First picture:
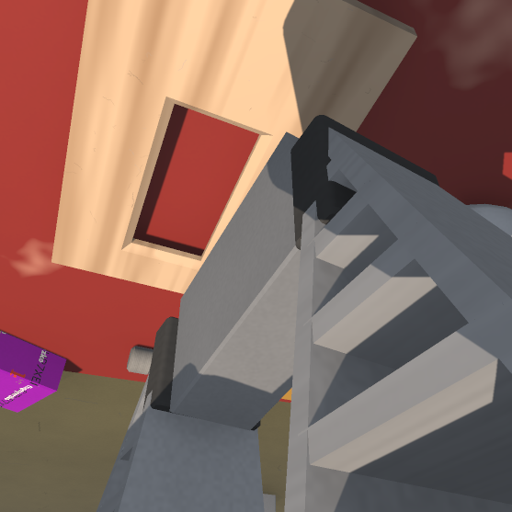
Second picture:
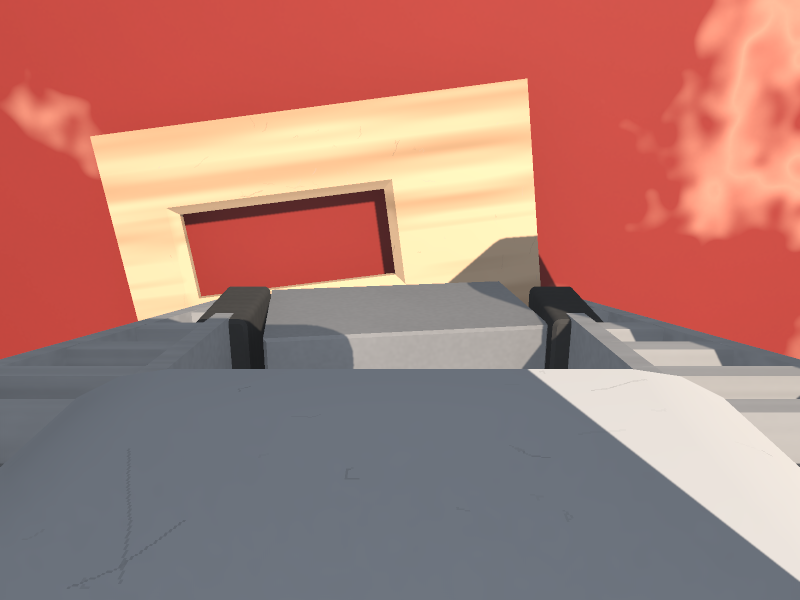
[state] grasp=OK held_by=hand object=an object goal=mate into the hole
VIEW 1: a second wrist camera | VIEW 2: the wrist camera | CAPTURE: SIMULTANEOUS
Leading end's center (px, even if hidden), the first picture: (263, 239)
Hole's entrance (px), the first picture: (188, 199)
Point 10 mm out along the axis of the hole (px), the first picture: (184, 228)
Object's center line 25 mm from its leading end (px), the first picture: (272, 348)
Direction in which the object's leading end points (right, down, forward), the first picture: [-0.08, -0.66, 0.75]
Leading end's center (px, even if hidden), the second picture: (388, 323)
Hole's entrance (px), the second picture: (287, 246)
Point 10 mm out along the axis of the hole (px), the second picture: (279, 257)
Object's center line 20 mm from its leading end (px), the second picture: (404, 365)
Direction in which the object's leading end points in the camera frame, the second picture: [-0.14, -0.28, 0.95]
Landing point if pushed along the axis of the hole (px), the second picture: (390, 281)
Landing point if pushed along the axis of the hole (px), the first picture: (263, 145)
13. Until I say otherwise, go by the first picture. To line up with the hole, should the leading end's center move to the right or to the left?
Left
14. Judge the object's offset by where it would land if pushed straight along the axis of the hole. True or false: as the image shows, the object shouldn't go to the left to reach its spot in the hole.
False
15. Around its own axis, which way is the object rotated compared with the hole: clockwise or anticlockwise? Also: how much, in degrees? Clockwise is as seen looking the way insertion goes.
Clockwise, 7 degrees
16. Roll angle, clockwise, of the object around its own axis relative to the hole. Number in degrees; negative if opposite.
7
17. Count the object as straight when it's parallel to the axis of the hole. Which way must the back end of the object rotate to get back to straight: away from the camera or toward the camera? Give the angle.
Away from the camera, 8°
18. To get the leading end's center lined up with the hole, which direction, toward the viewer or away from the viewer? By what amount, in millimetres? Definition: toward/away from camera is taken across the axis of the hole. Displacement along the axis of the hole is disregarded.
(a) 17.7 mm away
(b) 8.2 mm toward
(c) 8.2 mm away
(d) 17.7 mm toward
a
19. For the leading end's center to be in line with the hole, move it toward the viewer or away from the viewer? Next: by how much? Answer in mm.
Away, 17.7 mm
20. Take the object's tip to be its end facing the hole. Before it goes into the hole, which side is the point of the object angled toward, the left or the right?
It's angled toward the left.
